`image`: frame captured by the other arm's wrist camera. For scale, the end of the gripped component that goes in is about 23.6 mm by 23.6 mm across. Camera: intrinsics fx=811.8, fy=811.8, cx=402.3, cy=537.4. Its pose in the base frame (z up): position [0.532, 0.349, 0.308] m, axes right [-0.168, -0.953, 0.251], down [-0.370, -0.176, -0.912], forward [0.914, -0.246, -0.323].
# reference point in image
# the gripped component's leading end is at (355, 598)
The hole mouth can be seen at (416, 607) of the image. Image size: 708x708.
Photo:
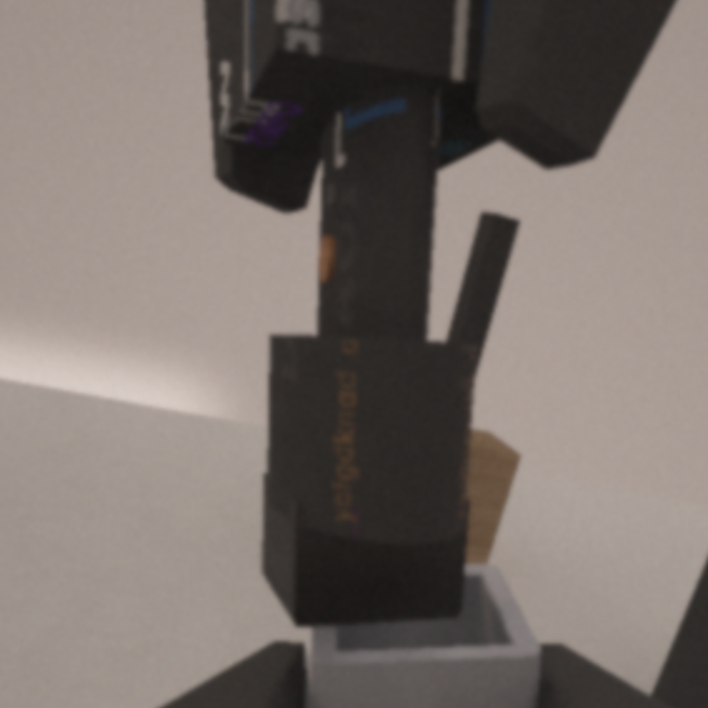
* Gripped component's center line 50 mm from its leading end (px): (371, 238)
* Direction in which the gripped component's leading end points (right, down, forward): [-0.05, 0.97, 0.22]
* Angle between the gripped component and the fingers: 11.3 degrees
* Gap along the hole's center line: 2.6 mm
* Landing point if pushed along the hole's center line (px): (356, 614)
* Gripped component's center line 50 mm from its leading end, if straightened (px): (351, 234)
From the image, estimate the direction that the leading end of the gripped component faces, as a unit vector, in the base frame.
[-0.15, -0.17, -0.97]
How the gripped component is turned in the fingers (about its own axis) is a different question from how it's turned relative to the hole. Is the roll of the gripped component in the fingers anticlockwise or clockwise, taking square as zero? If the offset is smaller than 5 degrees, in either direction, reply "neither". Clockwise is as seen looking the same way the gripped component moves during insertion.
Clockwise
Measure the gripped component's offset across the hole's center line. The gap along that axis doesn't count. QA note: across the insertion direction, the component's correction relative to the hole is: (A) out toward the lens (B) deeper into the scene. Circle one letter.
B
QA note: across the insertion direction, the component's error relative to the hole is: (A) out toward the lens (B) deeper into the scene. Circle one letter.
A
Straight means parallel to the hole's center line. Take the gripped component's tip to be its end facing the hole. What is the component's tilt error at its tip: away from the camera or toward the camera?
The tip is off by 8.5° toward the camera.
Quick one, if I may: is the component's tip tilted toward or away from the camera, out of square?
Toward
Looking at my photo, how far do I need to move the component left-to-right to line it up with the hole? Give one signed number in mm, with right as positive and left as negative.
+8.9 mm
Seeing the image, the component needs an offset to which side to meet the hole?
The right
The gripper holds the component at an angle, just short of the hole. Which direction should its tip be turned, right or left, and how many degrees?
Right, 2.6 degrees
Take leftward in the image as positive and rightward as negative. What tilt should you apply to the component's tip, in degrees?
-2.6°
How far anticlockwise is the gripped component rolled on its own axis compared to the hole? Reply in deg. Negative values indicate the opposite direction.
+13.5
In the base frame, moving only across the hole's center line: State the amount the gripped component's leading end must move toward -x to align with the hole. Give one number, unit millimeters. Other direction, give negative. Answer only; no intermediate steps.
-0.9
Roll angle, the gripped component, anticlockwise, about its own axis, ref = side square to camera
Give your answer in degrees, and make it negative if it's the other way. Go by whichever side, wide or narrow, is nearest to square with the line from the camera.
+16.8
